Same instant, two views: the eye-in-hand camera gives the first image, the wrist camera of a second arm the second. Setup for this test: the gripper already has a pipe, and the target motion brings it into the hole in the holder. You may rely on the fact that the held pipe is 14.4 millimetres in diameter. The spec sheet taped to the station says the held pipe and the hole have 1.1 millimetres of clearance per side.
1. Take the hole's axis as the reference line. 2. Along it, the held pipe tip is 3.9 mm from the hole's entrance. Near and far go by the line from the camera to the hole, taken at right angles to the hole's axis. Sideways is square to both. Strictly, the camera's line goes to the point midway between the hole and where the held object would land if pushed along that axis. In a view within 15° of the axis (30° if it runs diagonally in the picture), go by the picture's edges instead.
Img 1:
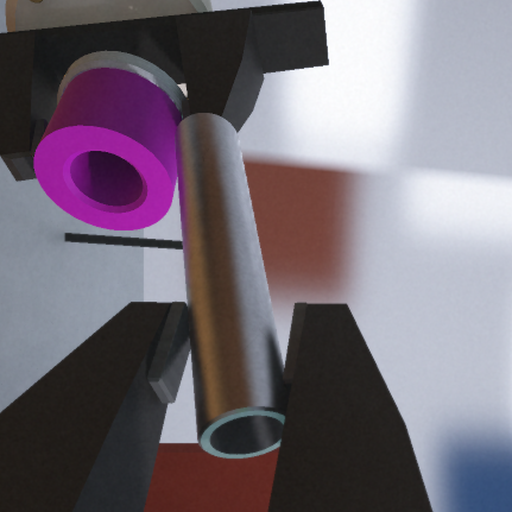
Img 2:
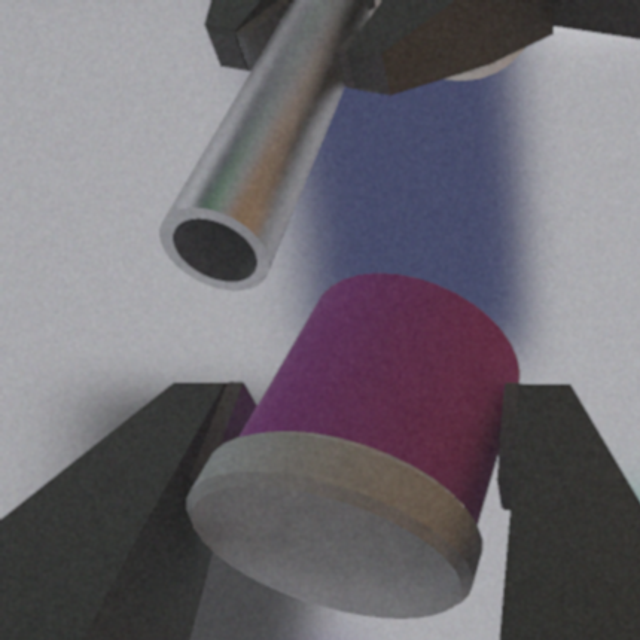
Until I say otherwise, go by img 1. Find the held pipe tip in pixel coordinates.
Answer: [207, 141]

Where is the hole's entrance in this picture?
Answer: [106, 182]

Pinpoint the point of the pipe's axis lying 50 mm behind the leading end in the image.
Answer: [228, 290]

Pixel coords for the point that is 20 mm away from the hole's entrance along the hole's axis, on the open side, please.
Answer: [88, 235]

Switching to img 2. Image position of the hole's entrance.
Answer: [417, 357]

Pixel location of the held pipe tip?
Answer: [215, 251]

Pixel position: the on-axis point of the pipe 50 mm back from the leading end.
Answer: [299, 81]

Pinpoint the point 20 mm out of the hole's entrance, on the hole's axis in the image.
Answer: [453, 272]

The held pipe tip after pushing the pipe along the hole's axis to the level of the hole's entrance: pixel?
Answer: [202, 269]

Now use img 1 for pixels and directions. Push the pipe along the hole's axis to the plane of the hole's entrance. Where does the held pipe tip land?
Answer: [208, 132]

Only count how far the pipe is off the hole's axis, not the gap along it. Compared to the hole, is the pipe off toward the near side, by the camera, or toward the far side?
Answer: Toward the near side, 25 mm.

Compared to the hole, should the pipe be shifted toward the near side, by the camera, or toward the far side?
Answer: Toward the far side, 25 mm.

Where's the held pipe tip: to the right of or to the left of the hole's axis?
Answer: Right

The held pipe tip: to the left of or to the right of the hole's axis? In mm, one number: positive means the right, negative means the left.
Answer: 19

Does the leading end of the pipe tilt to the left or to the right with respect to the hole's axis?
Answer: Left

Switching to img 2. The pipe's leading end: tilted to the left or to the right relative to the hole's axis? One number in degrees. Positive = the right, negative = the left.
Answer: 8

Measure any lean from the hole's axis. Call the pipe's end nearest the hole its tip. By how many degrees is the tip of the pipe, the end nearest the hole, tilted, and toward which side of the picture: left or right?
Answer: 8° to the right

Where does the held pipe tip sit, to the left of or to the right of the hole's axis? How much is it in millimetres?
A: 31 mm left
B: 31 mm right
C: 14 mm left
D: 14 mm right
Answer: A
